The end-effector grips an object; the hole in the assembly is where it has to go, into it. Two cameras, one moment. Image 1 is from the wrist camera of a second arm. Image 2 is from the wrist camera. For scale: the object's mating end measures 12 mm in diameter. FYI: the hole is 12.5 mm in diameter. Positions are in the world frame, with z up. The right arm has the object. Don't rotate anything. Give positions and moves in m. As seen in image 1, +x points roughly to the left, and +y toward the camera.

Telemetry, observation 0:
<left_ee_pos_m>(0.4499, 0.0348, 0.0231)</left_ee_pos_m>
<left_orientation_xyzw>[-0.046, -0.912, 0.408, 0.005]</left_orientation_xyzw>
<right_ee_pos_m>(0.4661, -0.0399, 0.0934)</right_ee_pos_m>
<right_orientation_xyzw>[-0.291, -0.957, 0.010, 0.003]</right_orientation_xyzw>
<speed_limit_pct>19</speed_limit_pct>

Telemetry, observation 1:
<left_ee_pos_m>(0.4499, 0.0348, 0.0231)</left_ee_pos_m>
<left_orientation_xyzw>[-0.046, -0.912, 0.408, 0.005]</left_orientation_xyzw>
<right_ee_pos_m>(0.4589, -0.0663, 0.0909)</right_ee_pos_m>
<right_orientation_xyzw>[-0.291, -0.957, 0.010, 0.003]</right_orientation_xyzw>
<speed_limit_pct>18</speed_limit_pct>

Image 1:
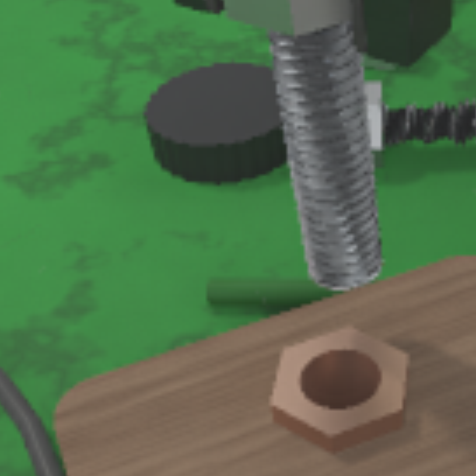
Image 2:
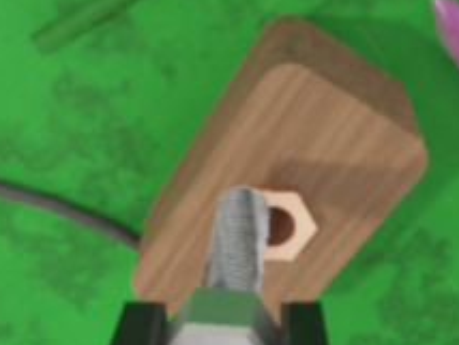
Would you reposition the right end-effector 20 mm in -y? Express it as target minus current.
(0.0000, -0.0200, 0.0000)
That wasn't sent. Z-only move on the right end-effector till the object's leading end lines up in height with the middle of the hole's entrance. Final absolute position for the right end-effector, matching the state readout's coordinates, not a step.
(0.4589, -0.0663, 0.0803)
